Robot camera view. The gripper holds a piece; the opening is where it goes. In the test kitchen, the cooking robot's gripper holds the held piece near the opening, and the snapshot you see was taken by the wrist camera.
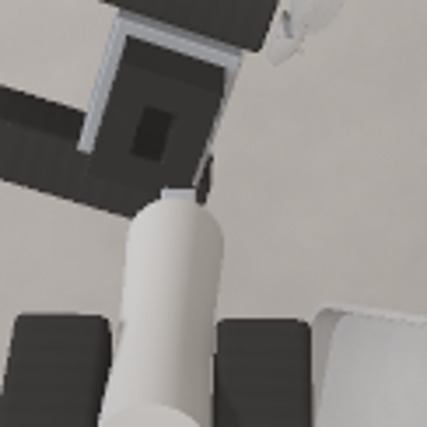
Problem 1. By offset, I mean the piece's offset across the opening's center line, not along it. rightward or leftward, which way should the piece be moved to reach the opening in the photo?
leftward

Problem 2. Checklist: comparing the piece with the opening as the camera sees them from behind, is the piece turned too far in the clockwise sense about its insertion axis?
No

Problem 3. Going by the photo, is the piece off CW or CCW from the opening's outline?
It's off 18° CCW.
